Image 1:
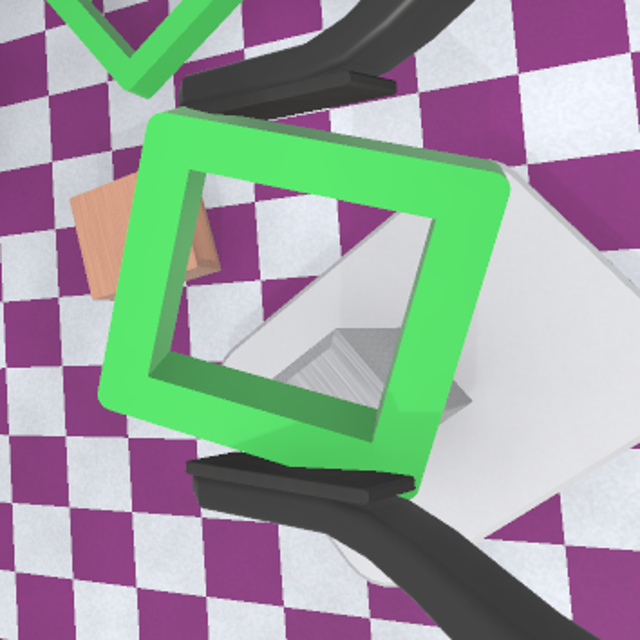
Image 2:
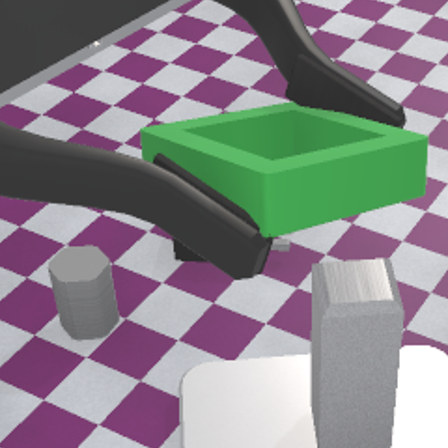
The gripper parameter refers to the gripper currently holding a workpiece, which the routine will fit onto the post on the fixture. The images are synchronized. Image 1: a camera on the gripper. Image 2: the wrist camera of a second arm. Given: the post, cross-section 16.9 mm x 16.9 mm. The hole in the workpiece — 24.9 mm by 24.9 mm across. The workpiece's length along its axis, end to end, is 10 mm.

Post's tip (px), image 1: [324, 408]
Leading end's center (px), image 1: [292, 282]
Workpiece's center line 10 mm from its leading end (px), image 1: [280, 304]
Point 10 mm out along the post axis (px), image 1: [302, 414]
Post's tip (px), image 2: [357, 280]
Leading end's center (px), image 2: [284, 190]
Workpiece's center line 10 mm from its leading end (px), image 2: [284, 134]
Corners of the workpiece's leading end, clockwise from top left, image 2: [140, 186], [297, 152], [429, 195], [267, 240]
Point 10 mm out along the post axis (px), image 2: [359, 242]
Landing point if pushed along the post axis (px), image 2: [286, 318]
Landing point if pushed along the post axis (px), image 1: [365, 290]

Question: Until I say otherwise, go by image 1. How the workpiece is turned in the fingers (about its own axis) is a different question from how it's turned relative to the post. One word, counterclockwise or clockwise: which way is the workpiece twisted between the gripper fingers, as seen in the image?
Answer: clockwise

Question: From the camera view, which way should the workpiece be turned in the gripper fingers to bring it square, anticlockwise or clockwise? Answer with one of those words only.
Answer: anticlockwise

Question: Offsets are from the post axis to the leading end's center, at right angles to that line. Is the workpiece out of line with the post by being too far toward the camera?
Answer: Yes

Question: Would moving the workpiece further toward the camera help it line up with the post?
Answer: No

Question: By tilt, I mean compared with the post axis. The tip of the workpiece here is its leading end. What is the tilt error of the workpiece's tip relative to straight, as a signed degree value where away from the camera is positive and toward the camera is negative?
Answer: +9°

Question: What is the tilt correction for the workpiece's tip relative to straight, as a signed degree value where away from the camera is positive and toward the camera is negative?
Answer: -9°

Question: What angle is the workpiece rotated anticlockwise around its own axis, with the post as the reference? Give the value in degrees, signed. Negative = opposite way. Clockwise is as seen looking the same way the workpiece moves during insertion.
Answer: 34

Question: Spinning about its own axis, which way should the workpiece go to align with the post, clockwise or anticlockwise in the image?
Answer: It should go clockwise.

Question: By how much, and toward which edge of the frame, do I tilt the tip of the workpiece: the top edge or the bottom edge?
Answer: 17° toward the bottom edge

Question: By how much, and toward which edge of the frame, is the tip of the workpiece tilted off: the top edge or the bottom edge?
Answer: 17° toward the top edge
